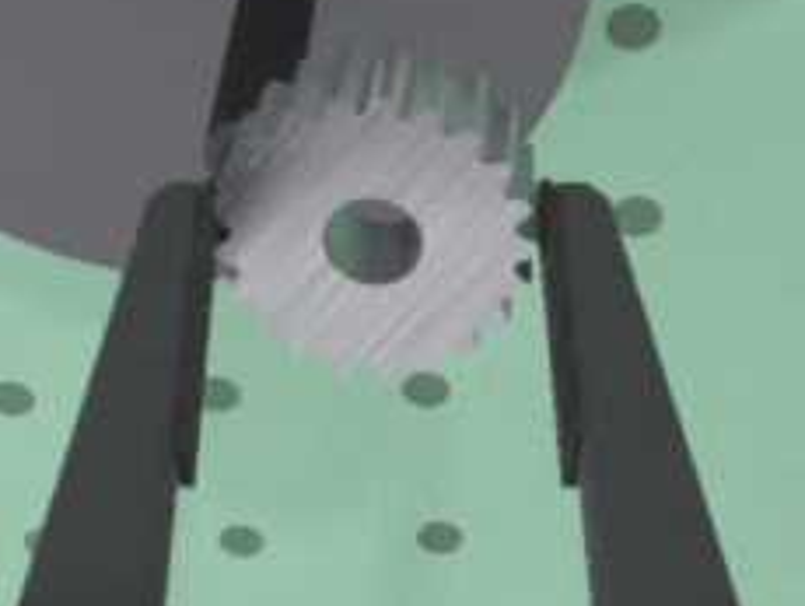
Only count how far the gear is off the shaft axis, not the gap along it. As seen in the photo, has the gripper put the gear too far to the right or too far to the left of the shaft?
It has put it too far to the right.
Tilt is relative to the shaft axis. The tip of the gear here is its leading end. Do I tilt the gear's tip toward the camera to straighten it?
Yes.
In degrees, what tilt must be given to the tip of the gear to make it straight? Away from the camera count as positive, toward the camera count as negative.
-7°
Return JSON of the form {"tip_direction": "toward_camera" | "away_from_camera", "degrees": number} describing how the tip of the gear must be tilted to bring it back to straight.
{"tip_direction": "toward_camera", "degrees": 7}
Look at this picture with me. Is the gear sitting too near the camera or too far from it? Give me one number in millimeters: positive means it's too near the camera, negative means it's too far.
+2.0 mm
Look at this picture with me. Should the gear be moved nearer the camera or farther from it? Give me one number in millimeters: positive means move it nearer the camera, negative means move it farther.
-2.0 mm
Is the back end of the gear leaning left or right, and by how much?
Left, 4°
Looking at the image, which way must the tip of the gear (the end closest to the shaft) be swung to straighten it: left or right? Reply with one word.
left
